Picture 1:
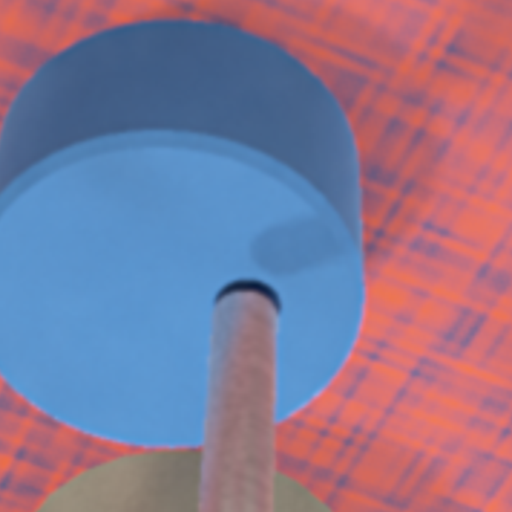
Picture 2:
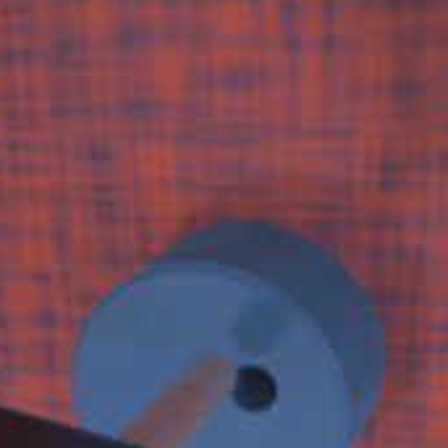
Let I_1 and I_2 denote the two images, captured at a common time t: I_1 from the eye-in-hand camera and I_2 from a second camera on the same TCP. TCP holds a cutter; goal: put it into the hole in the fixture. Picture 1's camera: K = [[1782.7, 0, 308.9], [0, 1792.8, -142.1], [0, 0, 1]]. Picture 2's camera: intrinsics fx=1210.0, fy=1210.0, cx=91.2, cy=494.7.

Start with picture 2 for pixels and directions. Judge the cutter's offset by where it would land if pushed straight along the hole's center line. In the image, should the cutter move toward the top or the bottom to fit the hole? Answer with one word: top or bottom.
bottom
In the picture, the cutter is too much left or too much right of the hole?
Too much left
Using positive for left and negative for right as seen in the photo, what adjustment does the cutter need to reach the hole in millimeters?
-3 mm
